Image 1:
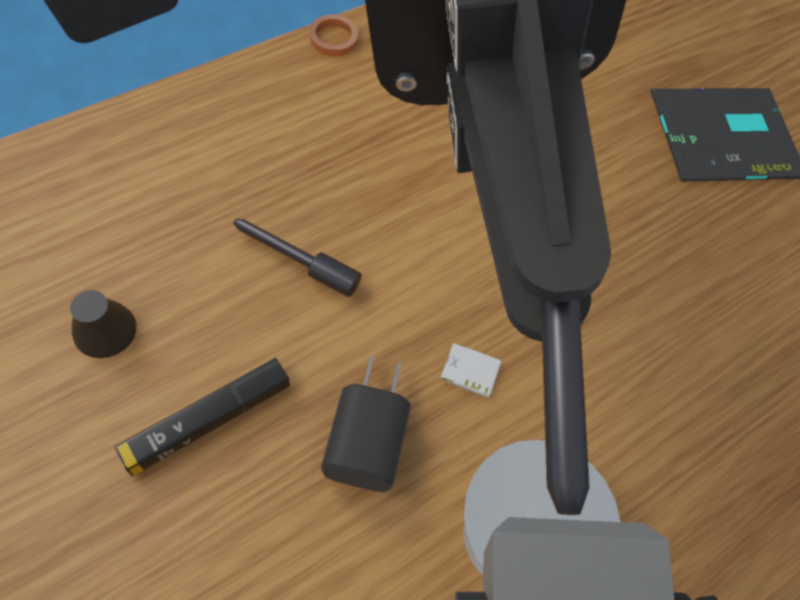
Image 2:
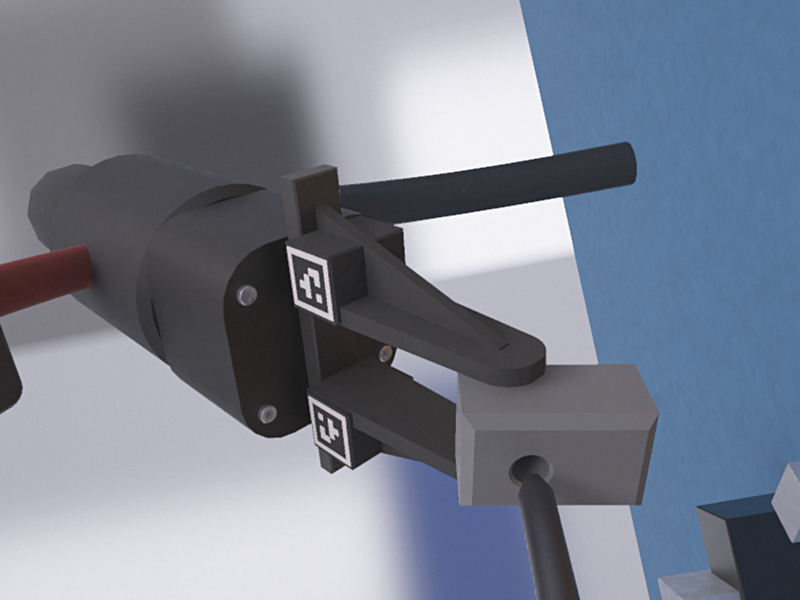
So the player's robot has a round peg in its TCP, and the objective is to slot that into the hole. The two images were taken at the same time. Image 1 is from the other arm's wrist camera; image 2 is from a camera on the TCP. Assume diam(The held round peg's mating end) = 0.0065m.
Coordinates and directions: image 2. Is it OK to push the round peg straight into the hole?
Yes. It's lined up and straight, so slide it straight in.

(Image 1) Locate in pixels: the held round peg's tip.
(569, 513)

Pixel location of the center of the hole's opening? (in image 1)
(569, 529)

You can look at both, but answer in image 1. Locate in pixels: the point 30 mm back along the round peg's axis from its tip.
(561, 328)

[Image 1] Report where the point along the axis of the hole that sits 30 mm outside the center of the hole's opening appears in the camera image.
(561, 340)

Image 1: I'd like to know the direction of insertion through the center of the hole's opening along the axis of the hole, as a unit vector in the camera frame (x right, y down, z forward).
[-0.05, 0.91, -0.41]

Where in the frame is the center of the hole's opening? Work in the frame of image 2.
(531, 472)

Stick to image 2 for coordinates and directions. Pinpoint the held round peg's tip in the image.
(532, 480)

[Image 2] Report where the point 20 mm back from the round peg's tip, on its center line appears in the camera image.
(551, 568)

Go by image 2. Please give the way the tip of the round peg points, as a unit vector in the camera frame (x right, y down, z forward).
[0.02, -0.47, 0.88]

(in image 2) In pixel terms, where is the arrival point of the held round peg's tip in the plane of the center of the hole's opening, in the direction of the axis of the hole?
(531, 472)

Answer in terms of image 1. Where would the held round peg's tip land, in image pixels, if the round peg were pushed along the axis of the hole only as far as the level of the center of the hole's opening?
(569, 529)

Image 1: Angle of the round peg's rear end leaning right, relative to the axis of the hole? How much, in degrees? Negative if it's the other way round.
0
